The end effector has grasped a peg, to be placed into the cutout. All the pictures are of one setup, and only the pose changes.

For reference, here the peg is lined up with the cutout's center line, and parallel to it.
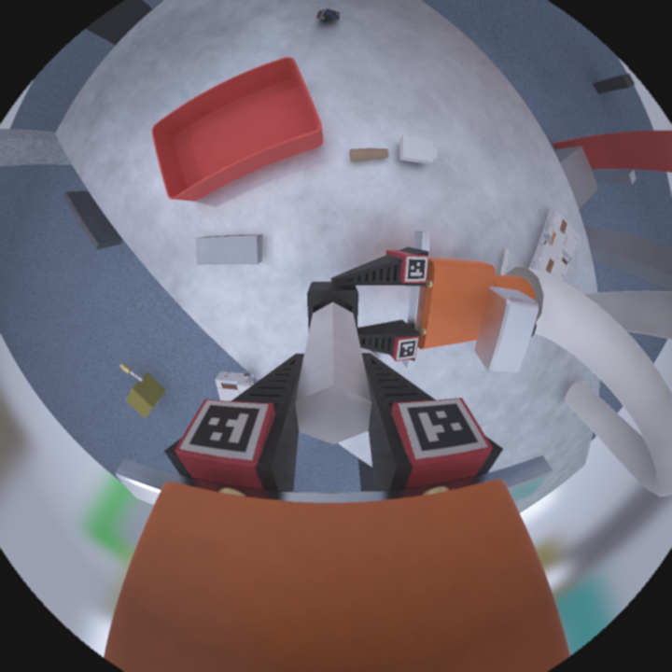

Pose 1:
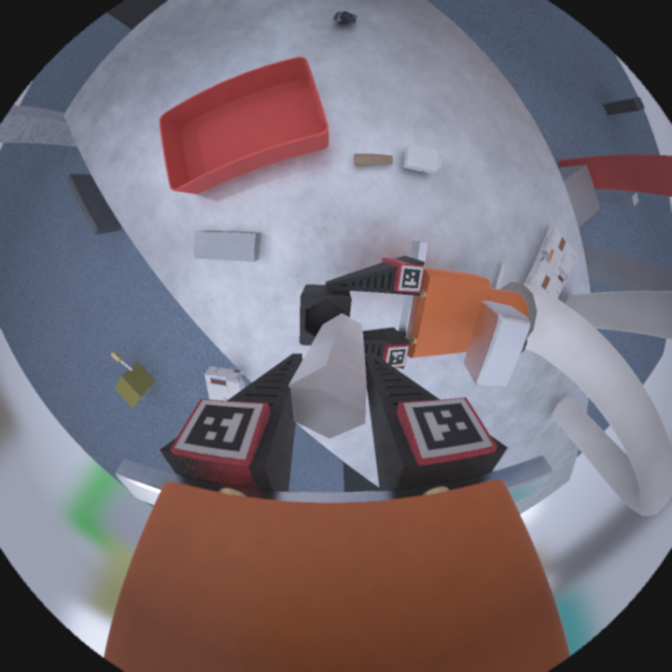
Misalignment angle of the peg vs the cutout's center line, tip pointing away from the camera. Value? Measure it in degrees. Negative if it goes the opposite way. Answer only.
9

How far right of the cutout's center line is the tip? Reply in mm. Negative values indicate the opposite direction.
10

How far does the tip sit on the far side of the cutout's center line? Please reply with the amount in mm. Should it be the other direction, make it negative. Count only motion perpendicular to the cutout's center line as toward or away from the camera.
4
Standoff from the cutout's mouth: 10 mm

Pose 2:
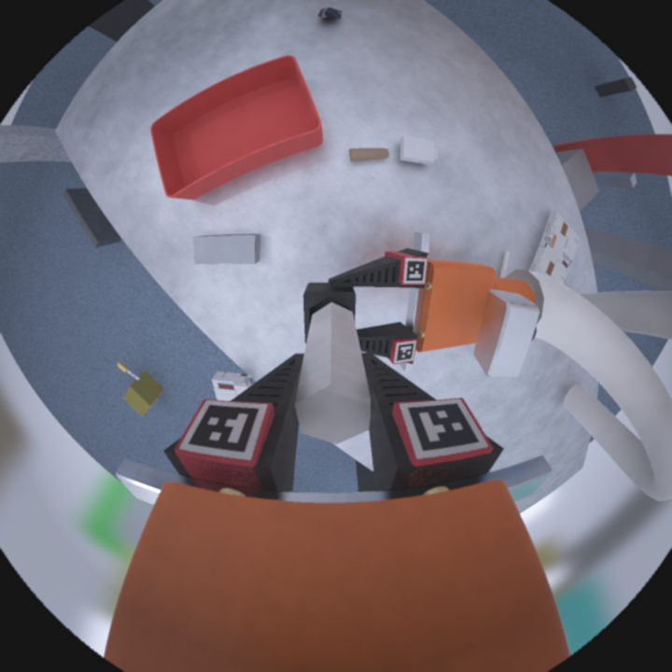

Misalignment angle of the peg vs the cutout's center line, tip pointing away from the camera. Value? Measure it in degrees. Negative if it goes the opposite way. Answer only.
0

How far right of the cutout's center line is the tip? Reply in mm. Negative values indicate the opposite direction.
2

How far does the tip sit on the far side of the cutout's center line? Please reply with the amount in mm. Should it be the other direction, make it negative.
0
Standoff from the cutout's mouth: 6 mm

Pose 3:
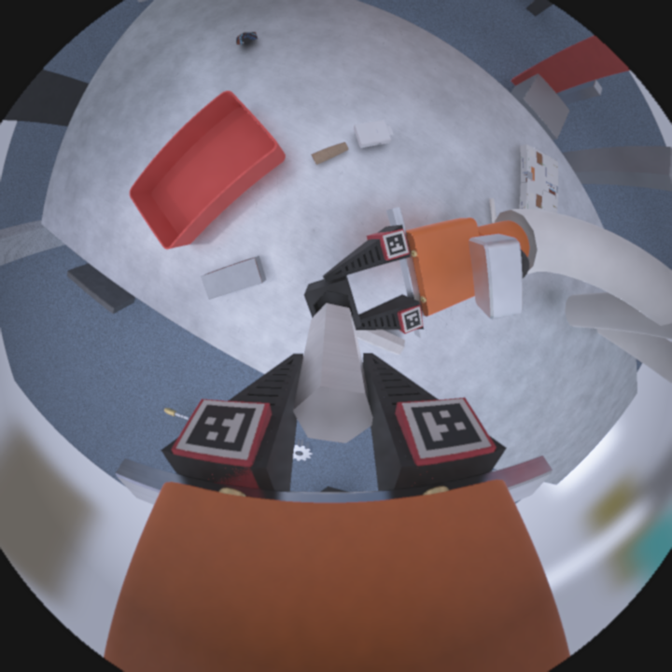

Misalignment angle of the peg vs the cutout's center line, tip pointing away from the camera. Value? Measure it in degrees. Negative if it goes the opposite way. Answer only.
0

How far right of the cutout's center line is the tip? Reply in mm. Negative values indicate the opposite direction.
0

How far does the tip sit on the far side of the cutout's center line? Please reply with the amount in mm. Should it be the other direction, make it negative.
0
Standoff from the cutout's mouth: 24 mm

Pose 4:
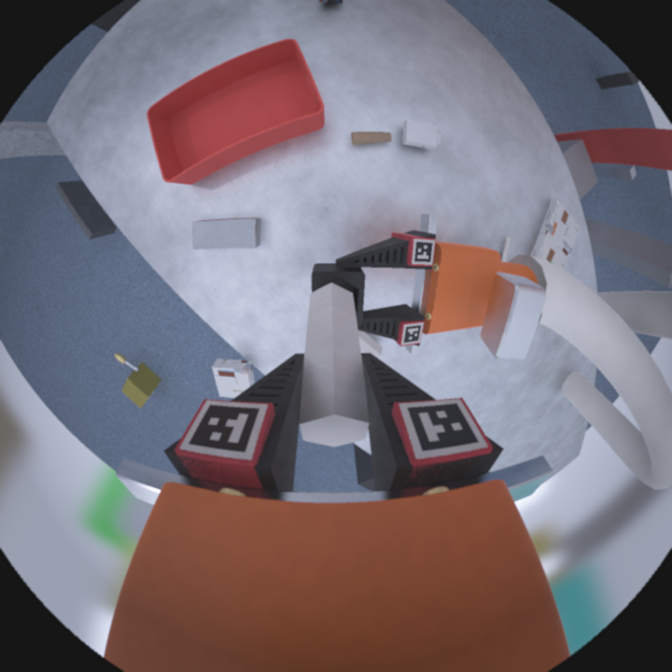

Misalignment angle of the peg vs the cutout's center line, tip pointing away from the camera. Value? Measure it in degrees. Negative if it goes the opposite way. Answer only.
-14

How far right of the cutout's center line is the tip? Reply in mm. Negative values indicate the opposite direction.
-4

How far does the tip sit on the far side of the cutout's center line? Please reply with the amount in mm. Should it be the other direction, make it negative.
-2
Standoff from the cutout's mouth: 9 mm

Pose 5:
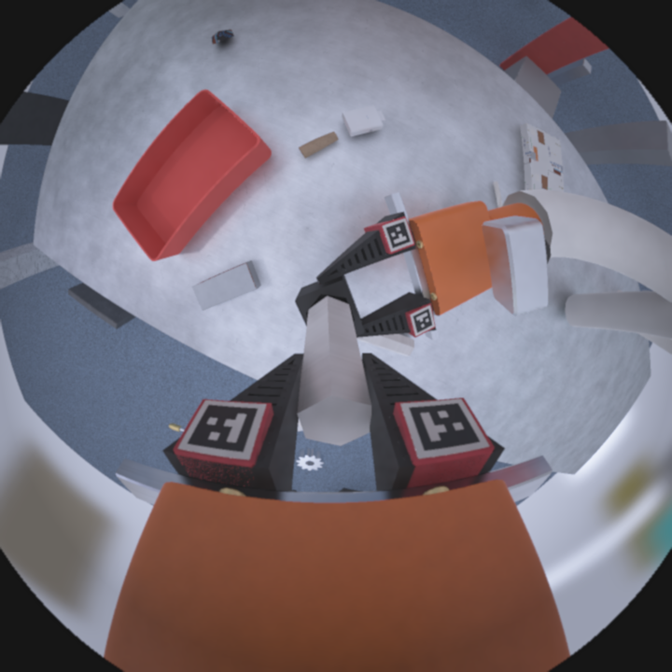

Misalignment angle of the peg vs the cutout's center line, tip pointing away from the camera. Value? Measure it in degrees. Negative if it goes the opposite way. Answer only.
-5

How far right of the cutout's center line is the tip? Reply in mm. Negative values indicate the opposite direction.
0

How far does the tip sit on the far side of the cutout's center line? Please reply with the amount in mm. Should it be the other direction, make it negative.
0
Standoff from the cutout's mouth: 2 mm

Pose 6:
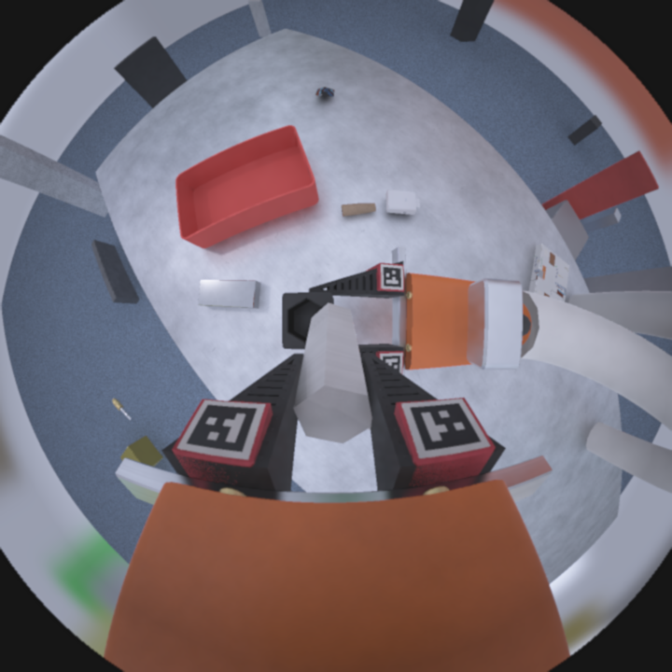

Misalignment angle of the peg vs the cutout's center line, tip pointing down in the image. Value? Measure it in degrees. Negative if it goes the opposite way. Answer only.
-21

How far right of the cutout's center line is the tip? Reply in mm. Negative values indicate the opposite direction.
15

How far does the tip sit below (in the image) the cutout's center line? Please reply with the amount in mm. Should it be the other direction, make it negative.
2

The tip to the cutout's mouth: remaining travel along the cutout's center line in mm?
Unclear when looking along the axis: roughly 0 to 10 mm. A look from the side would settle it.

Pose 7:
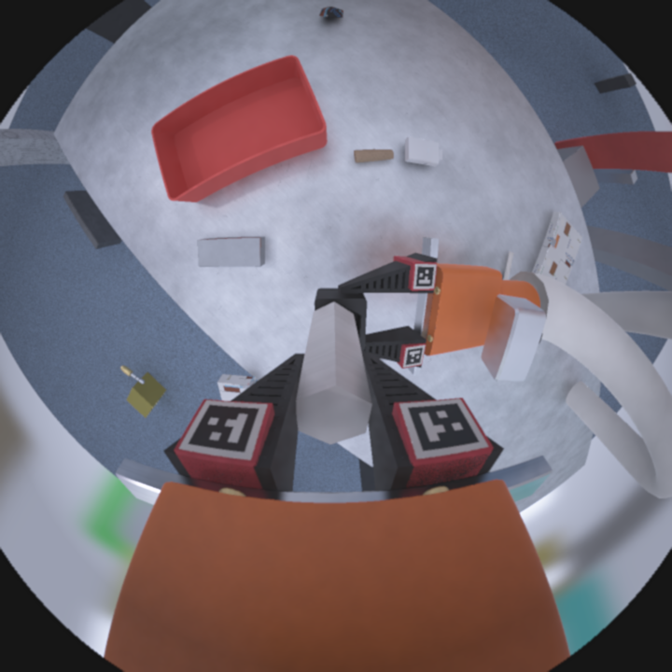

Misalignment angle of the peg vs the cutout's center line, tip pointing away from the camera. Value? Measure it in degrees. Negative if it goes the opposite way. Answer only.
0

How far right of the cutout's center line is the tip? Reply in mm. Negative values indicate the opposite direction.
-4

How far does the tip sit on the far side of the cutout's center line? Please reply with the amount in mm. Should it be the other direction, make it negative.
-4
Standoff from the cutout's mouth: 5 mm
